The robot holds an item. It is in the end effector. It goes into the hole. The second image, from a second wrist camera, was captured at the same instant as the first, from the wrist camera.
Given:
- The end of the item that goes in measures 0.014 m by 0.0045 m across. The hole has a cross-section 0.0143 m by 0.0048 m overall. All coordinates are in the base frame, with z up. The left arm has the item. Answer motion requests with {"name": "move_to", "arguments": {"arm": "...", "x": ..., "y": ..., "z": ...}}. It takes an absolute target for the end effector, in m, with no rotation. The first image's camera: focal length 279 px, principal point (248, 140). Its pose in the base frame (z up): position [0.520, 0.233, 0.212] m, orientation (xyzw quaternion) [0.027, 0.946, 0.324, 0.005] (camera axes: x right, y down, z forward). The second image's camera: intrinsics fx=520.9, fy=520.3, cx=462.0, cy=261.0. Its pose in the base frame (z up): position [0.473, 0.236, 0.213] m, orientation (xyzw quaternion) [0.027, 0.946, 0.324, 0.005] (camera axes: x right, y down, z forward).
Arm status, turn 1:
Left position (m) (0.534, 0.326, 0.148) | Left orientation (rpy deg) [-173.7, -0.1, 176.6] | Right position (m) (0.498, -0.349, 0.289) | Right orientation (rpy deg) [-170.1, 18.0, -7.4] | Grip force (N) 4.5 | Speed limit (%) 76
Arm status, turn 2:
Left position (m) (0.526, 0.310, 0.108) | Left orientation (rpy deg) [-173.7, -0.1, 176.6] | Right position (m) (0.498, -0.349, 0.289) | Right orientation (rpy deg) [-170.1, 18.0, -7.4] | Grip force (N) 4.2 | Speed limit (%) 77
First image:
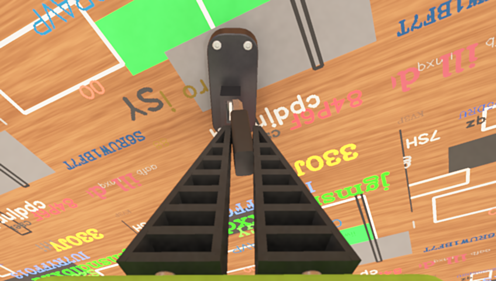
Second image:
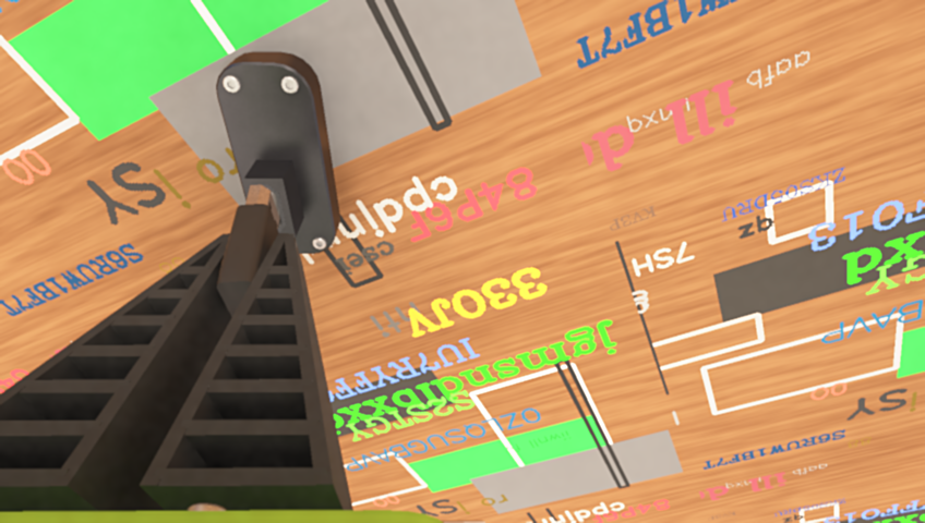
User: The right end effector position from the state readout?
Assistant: (0.498, -0.349, 0.289)
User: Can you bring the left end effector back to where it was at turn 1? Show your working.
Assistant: Now at (0.526, 0.310, 0.108)
Move by (0.008, 0.016, 0.040)
x: 0.526 + 0.008 = 0.534
y: 0.310 + 0.016 = 0.326
z: 0.108 + 0.040 = 0.148
So: {"name": "move_to", "arguments": {"arm": "left", "x": 0.534, "y": 0.326, "z": 0.148}}
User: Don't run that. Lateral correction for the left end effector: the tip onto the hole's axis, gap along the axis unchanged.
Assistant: {"name": "move_to", "arguments": {"arm": "left", "x": 0.531, "y": 0.318, "z": 0.108}}
